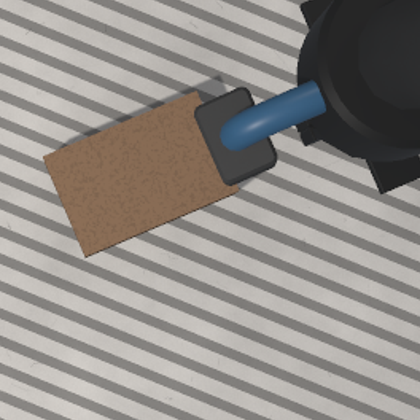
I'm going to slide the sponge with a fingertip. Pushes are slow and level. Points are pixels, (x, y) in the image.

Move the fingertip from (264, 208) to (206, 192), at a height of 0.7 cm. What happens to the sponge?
It slides, and turns counterclockwise by about 10° (seen from above).
